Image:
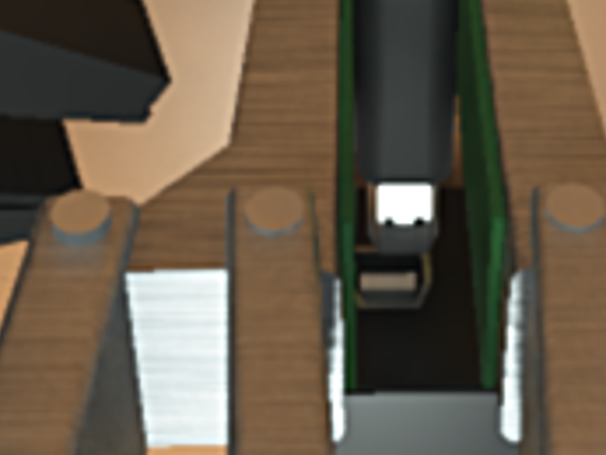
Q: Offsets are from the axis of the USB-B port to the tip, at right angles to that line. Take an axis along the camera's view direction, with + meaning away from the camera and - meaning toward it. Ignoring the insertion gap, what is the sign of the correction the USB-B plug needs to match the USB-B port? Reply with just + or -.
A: -
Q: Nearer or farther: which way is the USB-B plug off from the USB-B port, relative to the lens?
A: Farther
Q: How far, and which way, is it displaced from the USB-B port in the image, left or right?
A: 1.6 mm right
